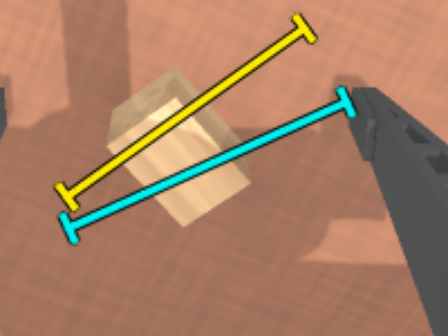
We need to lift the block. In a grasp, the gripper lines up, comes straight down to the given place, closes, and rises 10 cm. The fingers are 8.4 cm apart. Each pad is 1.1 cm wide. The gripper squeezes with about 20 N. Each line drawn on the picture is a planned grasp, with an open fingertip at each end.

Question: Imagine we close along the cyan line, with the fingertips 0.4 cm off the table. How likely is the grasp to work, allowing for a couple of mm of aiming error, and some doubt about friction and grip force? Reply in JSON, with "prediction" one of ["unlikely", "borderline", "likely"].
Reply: {"prediction": "likely"}
